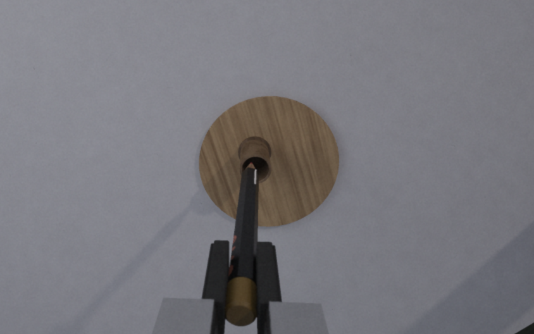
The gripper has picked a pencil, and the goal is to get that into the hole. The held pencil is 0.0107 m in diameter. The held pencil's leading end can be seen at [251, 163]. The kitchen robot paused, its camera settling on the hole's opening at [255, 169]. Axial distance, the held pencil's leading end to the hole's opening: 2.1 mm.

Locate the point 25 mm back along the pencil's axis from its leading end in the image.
[250, 179]
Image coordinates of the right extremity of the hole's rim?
[268, 169]
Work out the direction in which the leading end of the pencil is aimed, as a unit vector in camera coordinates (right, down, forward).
[0.07, -0.36, 0.93]
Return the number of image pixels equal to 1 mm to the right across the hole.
1.5
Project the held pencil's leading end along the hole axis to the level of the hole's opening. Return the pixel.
[251, 161]
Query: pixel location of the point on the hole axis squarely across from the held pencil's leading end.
[255, 170]
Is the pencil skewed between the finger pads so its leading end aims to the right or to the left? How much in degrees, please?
right, 2 degrees
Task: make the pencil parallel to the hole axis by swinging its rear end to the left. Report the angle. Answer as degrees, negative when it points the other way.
-2
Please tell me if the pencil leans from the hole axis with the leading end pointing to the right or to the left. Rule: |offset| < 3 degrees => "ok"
ok
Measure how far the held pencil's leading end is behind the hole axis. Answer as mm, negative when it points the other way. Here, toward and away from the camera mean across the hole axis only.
-5.6
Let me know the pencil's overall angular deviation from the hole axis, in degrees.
2 degrees
